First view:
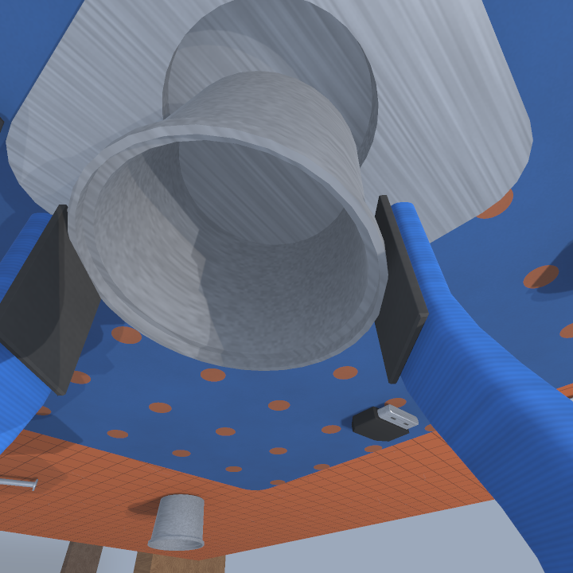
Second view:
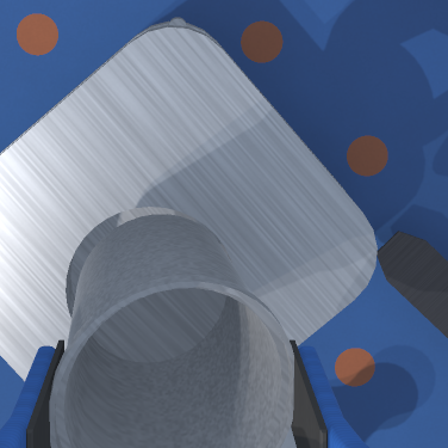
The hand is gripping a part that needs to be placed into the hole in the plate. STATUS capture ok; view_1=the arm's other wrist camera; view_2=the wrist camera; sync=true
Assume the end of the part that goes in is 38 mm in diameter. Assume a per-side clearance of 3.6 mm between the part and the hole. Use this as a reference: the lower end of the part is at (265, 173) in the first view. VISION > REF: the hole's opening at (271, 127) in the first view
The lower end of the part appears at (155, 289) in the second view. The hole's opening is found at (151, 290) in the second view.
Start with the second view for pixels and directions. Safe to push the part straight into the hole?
Not yet. Tilt the part's back end 10° left, pivoting on its leading end. Move the part 5.9 mm away from the camera. Then slide it straight in.

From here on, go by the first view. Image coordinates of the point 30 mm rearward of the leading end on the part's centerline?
(231, 269)

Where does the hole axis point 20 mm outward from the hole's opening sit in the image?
(272, 174)

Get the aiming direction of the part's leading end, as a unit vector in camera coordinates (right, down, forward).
[0.14, -0.70, 0.70]

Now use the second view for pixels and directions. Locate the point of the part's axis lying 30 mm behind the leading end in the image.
(175, 389)

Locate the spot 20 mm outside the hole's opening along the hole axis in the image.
(146, 346)

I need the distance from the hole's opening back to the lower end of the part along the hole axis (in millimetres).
8.6 mm

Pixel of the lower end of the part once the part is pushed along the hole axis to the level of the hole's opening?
(156, 269)

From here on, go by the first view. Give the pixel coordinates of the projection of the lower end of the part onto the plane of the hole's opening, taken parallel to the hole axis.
(265, 153)

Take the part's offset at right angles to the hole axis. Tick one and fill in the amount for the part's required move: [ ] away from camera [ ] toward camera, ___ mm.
Toward camera, 5.9 mm

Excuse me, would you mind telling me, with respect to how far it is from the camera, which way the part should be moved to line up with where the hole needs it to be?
Nearer the camera
